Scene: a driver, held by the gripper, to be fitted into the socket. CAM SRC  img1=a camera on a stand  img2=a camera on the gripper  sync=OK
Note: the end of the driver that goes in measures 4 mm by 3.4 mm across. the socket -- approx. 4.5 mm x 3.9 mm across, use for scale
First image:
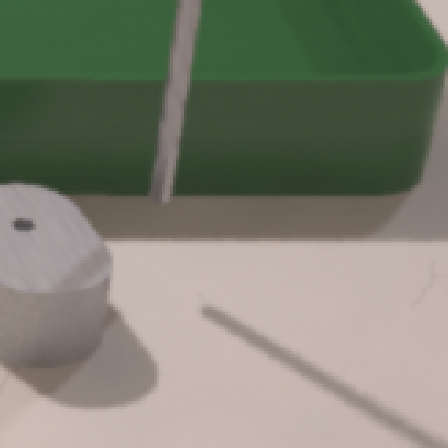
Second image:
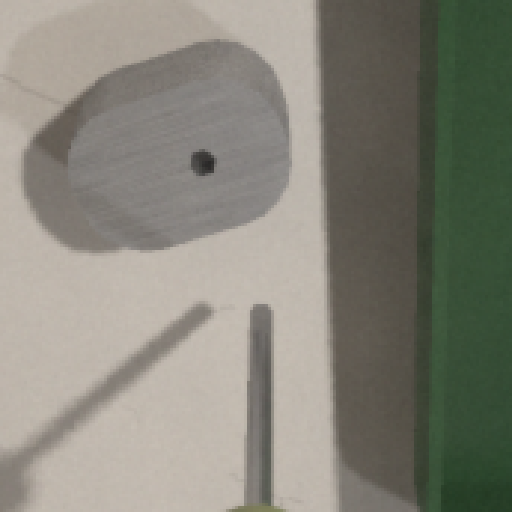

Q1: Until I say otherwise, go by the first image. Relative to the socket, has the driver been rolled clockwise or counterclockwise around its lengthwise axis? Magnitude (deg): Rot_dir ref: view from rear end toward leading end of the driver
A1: Can't tell exactly from this view: somewhere between 44.0° clockwise and 15.0° clockwise. A closer look or another angle would help.
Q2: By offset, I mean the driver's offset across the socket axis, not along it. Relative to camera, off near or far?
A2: Far
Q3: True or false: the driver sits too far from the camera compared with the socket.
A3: True
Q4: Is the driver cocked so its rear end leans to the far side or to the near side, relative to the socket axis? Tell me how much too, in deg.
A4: near side, 0.8°
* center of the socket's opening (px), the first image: (23, 225)
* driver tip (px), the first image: (159, 198)
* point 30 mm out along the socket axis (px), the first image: (40, 78)
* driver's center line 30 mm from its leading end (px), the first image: (181, 54)
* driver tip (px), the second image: (261, 311)
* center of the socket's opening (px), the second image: (202, 162)
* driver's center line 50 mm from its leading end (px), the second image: (258, 487)
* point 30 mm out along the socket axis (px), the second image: (196, 255)
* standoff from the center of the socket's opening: 1.2 mm
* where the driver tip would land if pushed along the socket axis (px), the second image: (261, 307)
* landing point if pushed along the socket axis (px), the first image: (159, 203)
